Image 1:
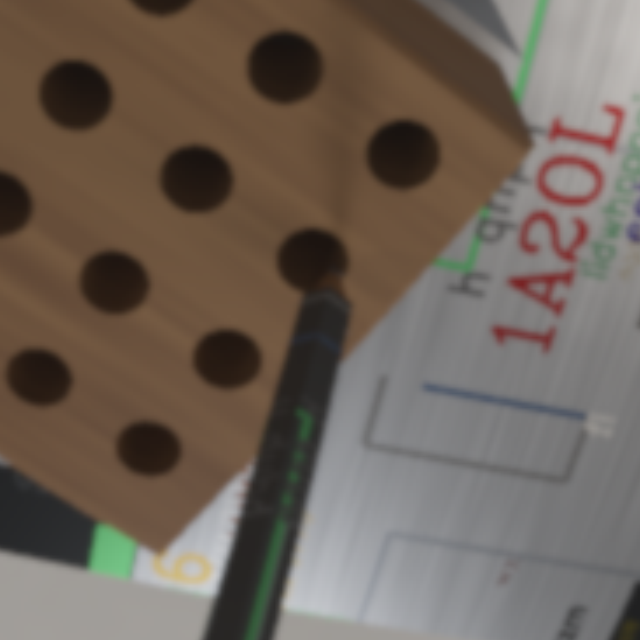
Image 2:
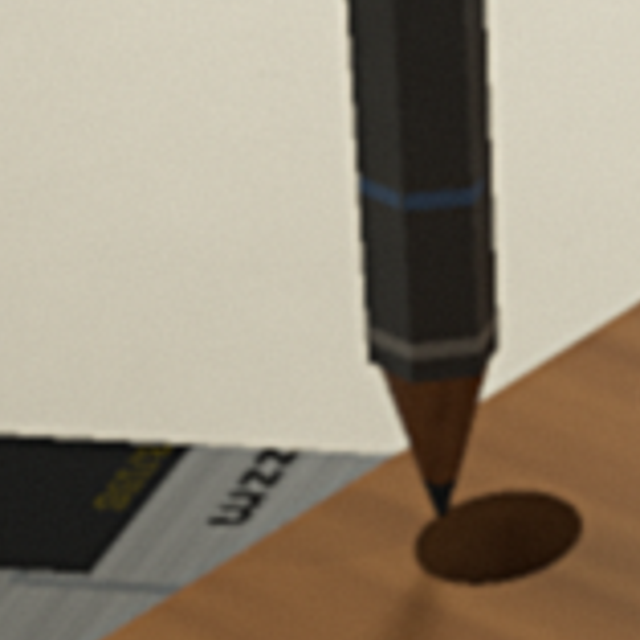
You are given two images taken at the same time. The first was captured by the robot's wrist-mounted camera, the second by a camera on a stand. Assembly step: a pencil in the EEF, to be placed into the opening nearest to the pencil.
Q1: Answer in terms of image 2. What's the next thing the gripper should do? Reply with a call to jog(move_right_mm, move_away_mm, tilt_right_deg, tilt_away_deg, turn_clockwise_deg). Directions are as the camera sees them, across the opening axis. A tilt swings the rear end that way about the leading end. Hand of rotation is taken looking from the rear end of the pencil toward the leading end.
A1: jog(3.3, -1.6, -9, -3, 0)
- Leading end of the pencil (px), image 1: [336, 269]
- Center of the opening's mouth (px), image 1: [312, 261]
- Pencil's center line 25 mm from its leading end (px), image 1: [312, 363]
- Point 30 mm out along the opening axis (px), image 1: [311, 356]
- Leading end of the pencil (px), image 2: [441, 513]
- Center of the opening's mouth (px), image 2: [498, 536]
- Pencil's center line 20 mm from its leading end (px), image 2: [428, 238]
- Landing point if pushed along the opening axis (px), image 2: [446, 535]
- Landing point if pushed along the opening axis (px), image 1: [335, 264]
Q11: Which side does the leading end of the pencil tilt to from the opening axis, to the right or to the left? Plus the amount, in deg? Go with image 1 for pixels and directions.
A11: Right, 8°
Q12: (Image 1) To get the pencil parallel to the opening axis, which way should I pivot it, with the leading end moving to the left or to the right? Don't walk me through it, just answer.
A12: Left
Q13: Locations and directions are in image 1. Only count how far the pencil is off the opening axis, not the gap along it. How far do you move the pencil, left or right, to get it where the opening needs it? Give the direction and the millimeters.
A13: 3.6 mm left
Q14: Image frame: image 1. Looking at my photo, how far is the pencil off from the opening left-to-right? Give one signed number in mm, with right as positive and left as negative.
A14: +3.6 mm
